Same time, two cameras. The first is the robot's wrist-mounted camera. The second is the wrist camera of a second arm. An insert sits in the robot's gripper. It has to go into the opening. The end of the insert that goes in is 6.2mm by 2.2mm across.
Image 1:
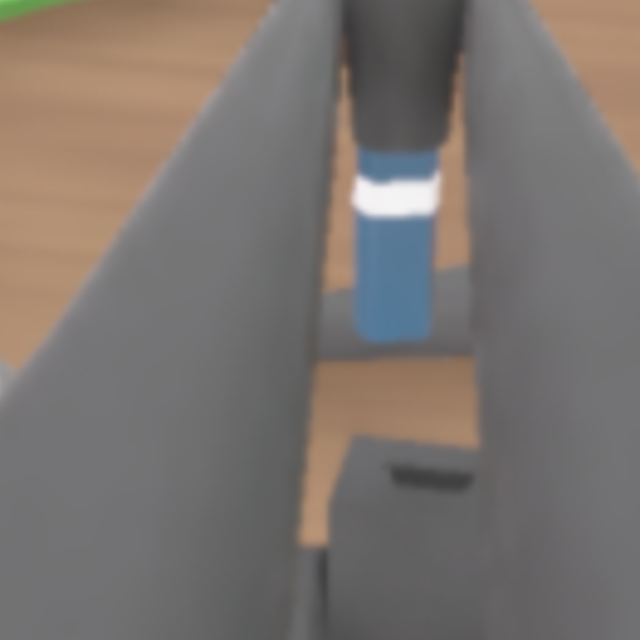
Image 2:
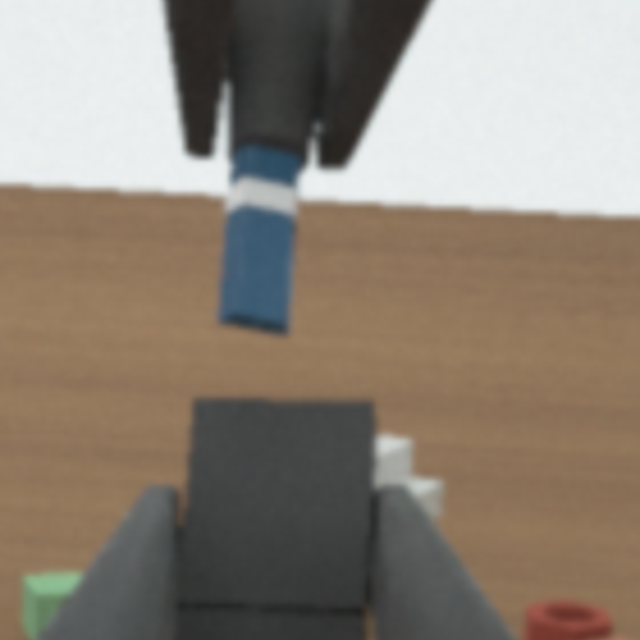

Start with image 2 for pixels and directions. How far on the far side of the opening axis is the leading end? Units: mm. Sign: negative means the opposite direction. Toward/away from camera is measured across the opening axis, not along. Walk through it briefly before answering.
Image 2: leading end at (256, 324), opening at (286, 430)
Image 1: leading end at (396, 334), opening at (430, 476)
Let g be the gap along the axis, d the offset away from image 2's camera, and s the offset to the right in image 2
s ≈ -3.0 mm
In image 2 it looks 8.4 mm out along the axis: 0.88 g - 0.47 d - 0.01 s = 8.4
In image 1 it looks 10.5 mm out along the axis: 0.85 g + 0.53 d - 0.02 s = 10.5
Solving: g = 10.8 mm, d = 2.4 mm
So: +2.4

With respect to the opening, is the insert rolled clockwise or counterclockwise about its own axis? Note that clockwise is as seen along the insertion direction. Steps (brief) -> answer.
Across its leading end, its midline runs from (220, 317) to (291, 331)
Matched to the opening, that would run from (219, 324) to (293, 325)
So it's rolled about 20° counterclockwise
So: Counterclockwise

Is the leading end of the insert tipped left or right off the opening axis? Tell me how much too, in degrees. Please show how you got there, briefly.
Leading end at (256, 324)
20 mm back along its center line: (271, 119)
If it were straight, that would be at (271, 119)
The difference has a component of 0.0 px left
At about 11.77 px/mm, that's 0.0 / 11.77 = 0.0 mm
Its tail end leans asin(0.0 / 20) = 0° that way
So: 0°
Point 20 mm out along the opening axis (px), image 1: (437, 239)
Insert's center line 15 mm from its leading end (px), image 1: (400, 151)
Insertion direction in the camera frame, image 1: [0.01, 0.92, 0.40]
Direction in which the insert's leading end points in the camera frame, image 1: [0.01, 0.92, 0.40]
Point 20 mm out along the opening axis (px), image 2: (301, 212)
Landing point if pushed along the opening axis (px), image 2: (247, 442)
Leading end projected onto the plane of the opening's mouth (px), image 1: (393, 457)
